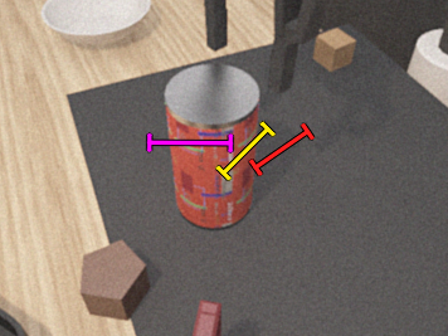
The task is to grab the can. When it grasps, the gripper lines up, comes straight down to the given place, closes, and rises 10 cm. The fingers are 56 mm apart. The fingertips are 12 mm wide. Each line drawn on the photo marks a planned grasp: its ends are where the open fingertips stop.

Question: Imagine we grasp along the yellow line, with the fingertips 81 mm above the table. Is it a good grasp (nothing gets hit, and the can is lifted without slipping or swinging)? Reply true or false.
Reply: false
